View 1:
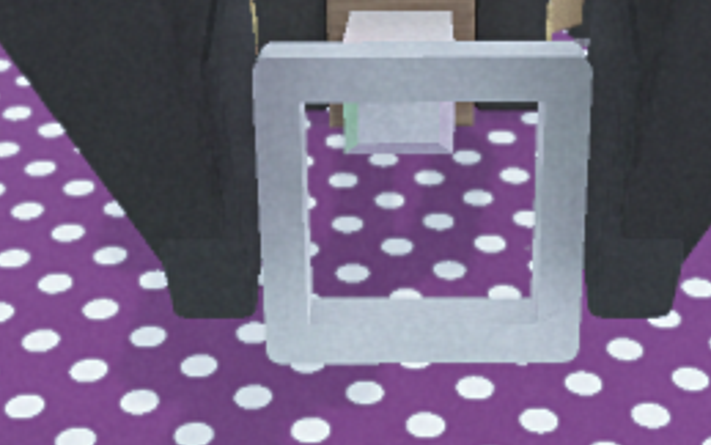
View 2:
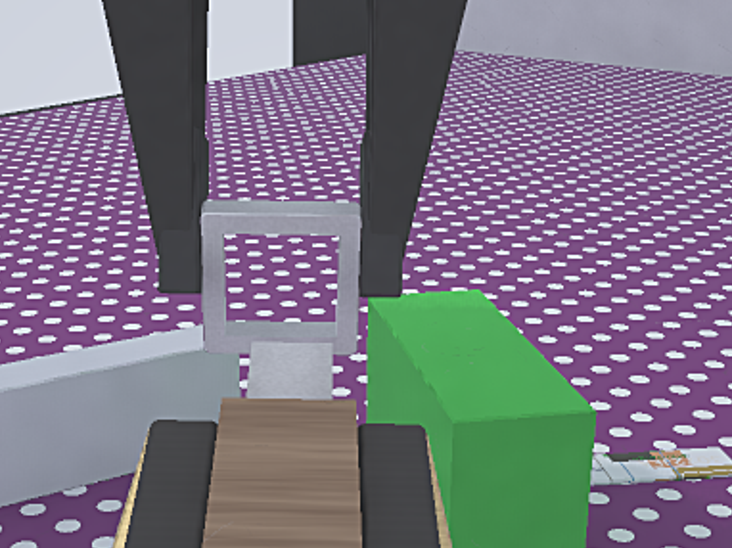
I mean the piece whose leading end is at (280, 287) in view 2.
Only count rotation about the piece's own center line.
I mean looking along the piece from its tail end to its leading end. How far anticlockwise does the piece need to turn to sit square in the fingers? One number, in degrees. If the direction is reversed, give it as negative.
0
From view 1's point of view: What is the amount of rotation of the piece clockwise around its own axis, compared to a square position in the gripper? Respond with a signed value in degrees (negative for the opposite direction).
0
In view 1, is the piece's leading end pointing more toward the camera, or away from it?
away
